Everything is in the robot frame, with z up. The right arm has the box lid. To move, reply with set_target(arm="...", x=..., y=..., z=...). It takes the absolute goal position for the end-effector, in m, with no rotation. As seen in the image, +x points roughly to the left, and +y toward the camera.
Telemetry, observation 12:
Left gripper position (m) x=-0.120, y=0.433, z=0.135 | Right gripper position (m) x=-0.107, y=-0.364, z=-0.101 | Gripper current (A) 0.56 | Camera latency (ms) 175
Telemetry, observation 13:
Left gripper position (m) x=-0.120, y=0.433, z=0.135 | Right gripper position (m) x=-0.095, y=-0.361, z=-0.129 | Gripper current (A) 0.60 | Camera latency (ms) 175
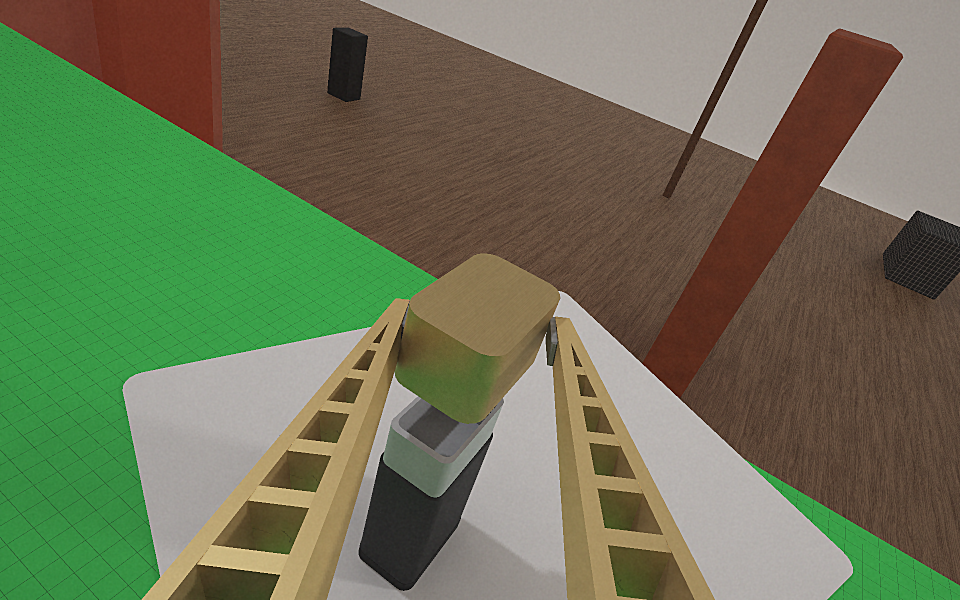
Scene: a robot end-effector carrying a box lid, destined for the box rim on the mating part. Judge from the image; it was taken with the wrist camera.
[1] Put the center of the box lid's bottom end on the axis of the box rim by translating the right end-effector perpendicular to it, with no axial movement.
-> set_target(arm="right", x=-0.094, y=-0.361, z=-0.129)
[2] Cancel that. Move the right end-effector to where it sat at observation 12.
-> set_target(arm="right", x=-0.107, y=-0.364, z=-0.101)
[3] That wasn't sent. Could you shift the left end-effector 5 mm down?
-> set_target(arm="left", x=-0.120, y=0.433, z=0.130)
